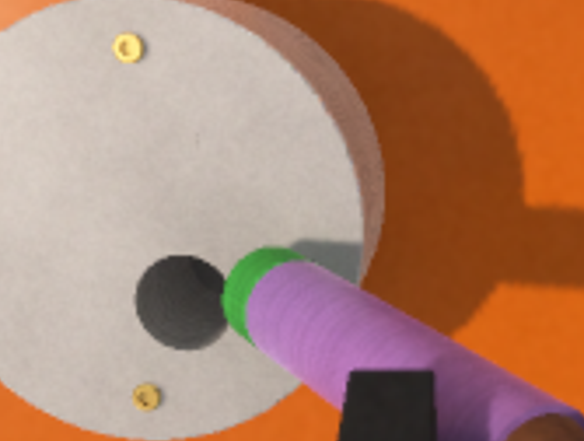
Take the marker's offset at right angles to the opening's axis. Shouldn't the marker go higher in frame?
No

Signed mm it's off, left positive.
-14 mm

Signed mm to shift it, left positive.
14 mm

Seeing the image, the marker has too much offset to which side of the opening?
The right

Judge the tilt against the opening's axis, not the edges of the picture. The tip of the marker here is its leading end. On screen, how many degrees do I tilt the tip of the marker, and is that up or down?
3°, down

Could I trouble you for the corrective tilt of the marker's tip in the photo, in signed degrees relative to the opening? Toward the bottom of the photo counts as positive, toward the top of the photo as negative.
+3°

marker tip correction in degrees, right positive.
32
